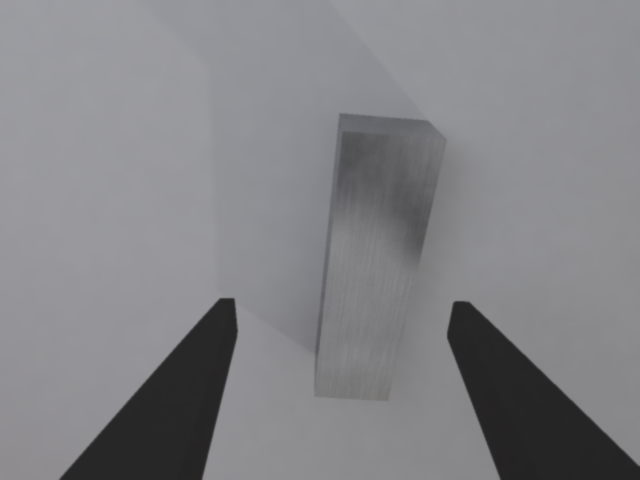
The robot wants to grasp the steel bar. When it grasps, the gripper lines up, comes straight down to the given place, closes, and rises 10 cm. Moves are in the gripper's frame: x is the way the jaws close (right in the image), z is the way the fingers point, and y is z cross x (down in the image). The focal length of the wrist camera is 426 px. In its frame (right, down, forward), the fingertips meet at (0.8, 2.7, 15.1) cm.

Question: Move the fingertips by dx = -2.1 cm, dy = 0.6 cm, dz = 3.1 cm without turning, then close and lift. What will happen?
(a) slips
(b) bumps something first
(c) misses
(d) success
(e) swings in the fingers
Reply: b
